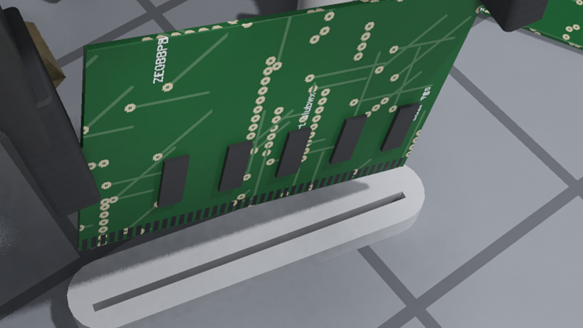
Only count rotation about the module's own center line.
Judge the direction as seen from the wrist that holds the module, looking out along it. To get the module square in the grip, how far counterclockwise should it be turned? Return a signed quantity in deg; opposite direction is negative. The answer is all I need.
-2
